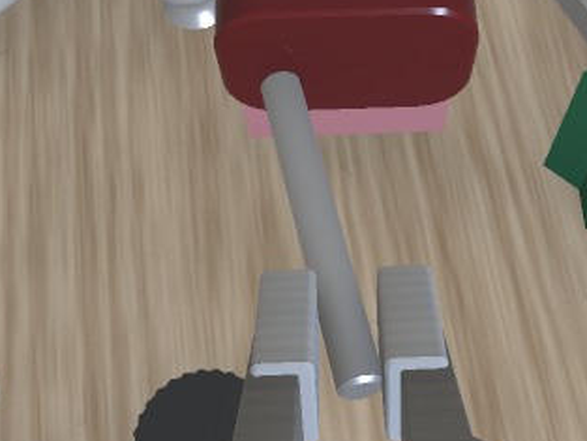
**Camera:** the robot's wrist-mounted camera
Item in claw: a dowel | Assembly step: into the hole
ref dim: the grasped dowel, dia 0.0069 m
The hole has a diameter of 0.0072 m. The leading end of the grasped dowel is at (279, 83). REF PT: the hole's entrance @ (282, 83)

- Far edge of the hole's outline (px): (282, 94)
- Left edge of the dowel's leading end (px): (264, 85)
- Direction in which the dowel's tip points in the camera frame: [-0.25, -0.81, 0.54]
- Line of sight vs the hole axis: 58.0°
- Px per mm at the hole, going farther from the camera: 3.0
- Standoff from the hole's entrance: 1.8 mm
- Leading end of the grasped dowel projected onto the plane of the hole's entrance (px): (279, 74)
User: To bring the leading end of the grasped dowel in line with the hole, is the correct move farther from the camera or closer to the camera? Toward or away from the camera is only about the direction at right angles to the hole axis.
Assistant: Farther
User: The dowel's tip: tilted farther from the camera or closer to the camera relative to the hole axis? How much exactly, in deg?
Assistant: Farther, 12.0°
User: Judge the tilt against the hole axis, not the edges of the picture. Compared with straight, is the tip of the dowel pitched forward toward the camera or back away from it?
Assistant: The tip is pitched back away from the camera.
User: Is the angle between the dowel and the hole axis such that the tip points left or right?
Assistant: Left
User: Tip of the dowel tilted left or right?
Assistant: Left
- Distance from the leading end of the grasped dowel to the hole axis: 3.1 mm
